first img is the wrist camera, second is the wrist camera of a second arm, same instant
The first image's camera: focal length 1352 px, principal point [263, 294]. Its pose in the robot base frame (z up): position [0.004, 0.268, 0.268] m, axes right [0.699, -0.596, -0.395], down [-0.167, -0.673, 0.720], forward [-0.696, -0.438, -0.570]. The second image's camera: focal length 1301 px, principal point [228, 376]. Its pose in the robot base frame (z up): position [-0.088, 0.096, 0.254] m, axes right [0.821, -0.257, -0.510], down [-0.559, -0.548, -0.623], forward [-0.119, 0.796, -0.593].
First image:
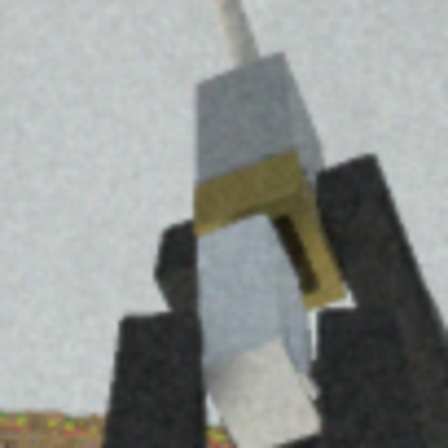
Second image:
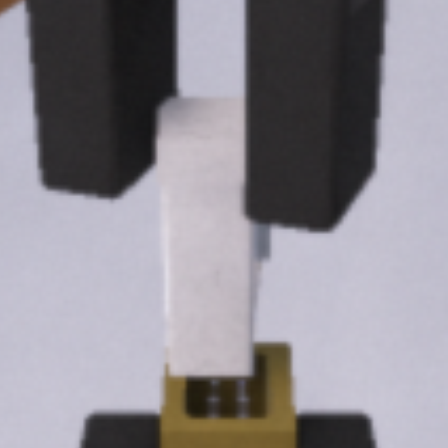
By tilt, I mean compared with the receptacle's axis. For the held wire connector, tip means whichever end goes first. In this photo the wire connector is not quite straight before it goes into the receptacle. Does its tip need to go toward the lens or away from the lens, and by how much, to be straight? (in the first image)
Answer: Away from the lens, 4°
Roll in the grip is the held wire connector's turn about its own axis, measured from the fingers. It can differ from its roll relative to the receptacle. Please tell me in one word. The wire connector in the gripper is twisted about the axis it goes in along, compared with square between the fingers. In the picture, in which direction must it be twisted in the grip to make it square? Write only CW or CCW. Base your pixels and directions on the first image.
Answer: CW
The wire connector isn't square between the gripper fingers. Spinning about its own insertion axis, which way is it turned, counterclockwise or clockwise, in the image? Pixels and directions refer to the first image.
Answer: counterclockwise
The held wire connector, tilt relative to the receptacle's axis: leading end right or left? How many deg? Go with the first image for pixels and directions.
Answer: Left, 1°
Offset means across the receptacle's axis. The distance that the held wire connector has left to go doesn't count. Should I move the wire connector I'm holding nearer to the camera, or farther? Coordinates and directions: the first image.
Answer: I should move it farther.
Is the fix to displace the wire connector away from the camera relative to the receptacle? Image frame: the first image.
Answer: Yes
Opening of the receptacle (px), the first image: [271, 264]
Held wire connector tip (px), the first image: [248, 261]
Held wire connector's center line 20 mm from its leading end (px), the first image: [258, 371]
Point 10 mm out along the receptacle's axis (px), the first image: [274, 309]
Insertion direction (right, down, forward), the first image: [-0.03, -0.52, 0.85]
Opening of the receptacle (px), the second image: [228, 384]
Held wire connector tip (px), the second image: [211, 344]
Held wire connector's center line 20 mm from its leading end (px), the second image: [208, 172]
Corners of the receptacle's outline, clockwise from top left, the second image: [186, 353], [269, 353], [272, 417], [183, 417]
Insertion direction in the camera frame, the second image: [0.00, 0.82, 0.57]
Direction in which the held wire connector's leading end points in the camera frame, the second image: [0.00, 0.78, 0.63]
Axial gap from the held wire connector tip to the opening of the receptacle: 2.9 mm
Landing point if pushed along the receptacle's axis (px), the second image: [211, 367]
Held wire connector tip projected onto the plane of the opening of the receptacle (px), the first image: [248, 248]
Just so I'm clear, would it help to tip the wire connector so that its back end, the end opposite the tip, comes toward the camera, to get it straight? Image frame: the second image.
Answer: No
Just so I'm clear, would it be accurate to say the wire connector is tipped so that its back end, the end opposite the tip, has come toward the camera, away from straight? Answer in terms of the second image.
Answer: Yes
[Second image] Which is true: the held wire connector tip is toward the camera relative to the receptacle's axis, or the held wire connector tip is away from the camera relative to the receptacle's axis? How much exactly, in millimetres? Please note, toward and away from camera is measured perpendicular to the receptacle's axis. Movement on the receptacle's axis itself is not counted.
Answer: Away, 3.0 mm
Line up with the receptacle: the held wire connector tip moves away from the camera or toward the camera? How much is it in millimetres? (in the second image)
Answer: Toward, 3.0 mm
